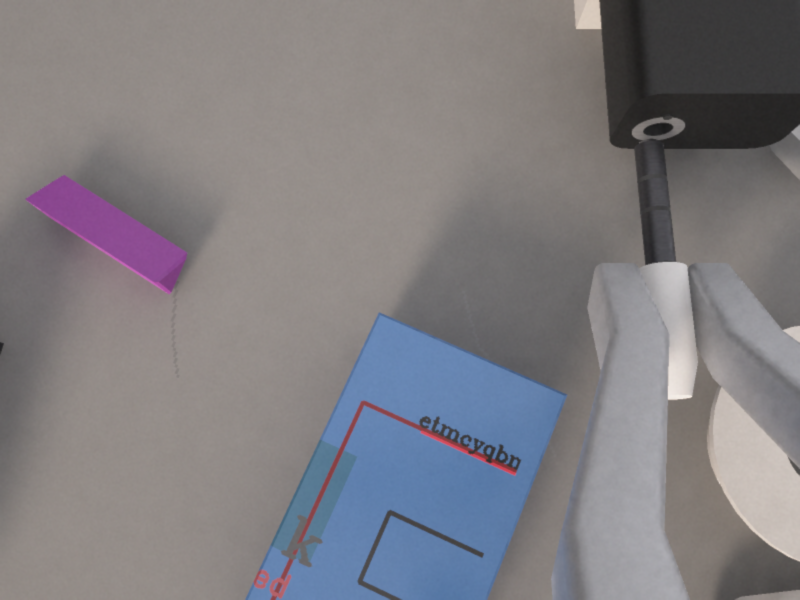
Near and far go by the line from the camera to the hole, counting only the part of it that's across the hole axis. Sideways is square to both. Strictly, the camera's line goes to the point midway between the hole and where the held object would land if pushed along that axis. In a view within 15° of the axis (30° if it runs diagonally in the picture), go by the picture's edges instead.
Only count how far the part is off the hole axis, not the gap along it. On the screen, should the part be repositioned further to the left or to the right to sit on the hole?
It should be repositioned further to the right.

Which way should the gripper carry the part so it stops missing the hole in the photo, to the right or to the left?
It should carry it to the right.

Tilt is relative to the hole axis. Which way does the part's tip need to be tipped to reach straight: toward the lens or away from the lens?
Toward the lens, by 1.9°.

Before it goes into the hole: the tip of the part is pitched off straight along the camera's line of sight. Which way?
Away from the lens
